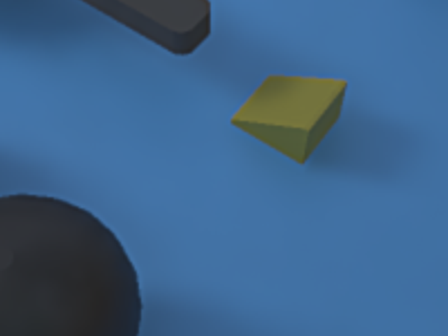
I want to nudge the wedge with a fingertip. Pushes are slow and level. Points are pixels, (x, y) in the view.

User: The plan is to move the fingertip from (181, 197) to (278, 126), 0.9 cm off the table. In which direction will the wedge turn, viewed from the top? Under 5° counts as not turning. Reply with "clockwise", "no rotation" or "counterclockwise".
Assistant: no rotation
